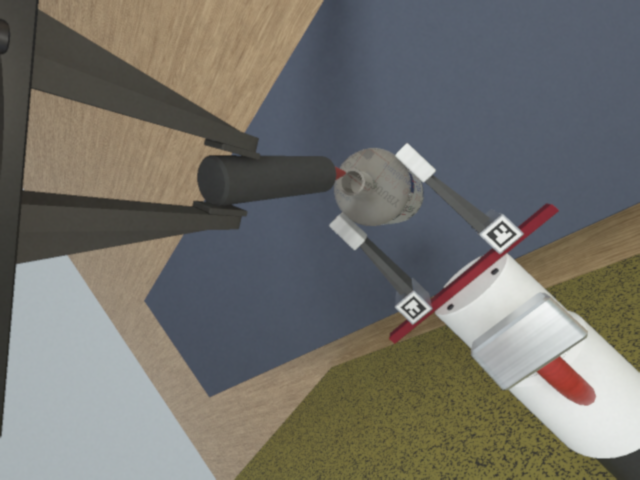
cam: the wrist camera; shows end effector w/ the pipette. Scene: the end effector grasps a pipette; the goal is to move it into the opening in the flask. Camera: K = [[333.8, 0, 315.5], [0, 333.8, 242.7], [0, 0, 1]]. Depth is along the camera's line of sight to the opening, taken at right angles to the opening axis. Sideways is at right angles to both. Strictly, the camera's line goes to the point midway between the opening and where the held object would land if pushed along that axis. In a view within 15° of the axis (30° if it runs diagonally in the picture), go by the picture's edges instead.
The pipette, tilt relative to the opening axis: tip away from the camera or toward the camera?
toward
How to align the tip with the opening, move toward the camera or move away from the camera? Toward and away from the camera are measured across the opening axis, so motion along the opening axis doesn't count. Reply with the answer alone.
away
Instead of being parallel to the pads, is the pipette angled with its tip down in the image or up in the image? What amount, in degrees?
11° up
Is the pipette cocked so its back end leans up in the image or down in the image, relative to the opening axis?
down
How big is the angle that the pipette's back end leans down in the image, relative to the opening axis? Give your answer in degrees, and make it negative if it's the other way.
11
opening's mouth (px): (351, 182)
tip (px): (344, 173)
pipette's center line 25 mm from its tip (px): (314, 174)
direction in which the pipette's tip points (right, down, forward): [0.60, -0.20, 0.78]
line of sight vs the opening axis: 18°
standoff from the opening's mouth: 21 mm
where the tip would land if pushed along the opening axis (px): (355, 177)
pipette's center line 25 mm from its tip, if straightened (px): (325, 166)
